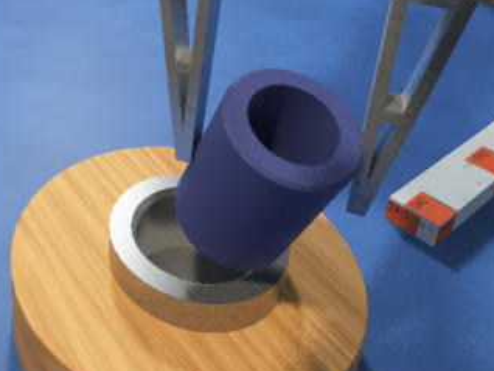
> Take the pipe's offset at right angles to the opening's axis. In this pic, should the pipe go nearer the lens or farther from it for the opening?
Farther
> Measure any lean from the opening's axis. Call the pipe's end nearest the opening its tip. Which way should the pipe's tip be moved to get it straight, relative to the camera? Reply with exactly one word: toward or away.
toward
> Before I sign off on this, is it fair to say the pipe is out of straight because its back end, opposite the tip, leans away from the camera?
No
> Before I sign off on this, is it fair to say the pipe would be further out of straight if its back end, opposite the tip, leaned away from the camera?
No
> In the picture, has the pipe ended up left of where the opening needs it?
No
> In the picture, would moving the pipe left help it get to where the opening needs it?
Yes
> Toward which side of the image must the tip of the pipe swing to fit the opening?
Right
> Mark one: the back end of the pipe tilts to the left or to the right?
right
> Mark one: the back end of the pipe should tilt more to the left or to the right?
left
